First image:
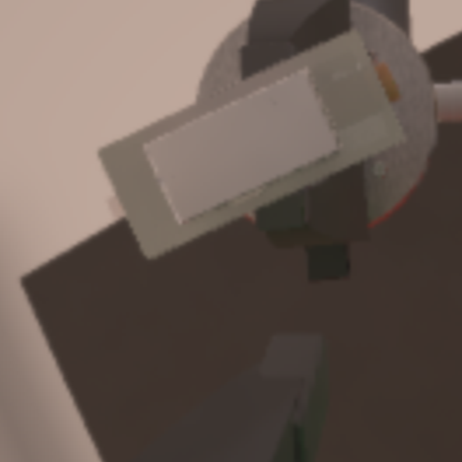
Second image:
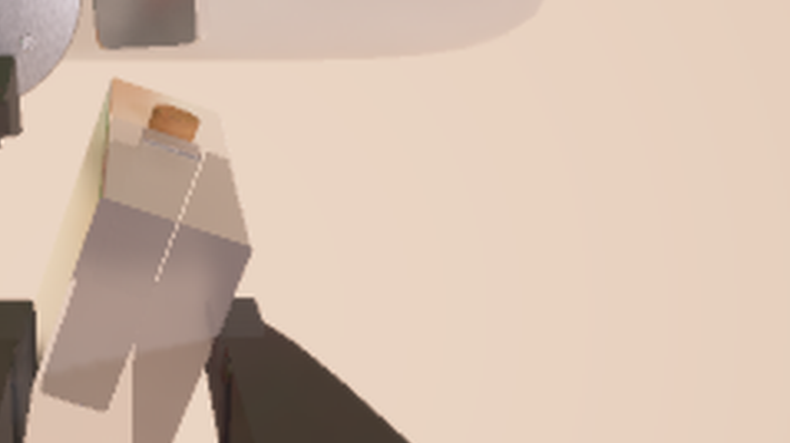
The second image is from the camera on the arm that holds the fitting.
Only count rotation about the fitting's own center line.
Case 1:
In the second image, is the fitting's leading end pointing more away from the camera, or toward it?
Away
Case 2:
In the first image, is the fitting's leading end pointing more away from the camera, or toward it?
Toward
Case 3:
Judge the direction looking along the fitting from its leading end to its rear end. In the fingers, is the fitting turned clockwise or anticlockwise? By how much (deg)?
19° anticlockwise
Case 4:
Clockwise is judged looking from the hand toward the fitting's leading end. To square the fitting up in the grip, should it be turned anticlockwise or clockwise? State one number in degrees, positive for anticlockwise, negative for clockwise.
+19
